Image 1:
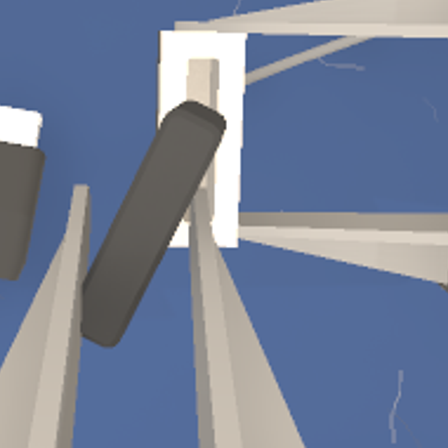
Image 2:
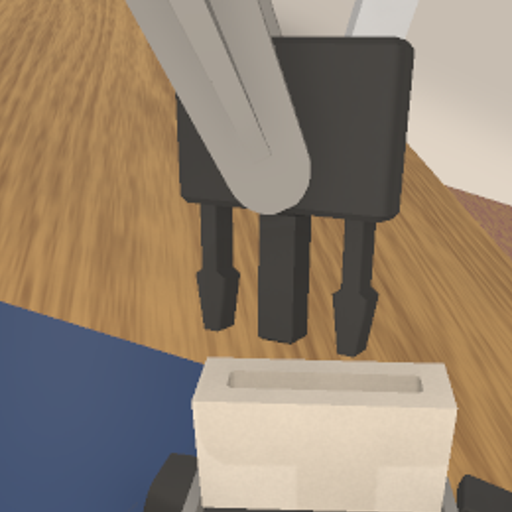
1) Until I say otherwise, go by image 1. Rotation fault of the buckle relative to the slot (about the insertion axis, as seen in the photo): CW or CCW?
CW
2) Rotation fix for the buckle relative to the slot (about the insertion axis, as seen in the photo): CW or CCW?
CCW
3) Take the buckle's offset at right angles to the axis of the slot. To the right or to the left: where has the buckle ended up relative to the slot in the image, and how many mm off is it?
To the left, 6 mm
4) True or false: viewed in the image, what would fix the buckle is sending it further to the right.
True
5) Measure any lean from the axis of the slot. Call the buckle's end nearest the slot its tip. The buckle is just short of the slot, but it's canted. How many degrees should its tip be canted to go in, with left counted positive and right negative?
+8°
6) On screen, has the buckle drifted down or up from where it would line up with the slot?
Down
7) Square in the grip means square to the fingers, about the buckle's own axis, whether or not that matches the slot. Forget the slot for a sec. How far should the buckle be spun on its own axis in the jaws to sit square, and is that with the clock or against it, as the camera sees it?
25 degrees against the clock
